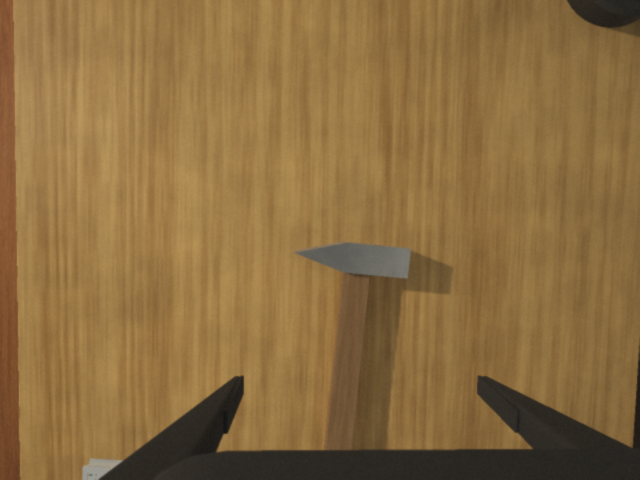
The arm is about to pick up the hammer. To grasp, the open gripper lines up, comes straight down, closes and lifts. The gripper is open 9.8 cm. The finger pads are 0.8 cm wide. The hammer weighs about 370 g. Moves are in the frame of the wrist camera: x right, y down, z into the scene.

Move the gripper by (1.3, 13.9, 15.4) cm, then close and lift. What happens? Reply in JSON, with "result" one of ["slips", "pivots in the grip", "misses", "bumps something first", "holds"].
{"result": "pivots in the grip"}
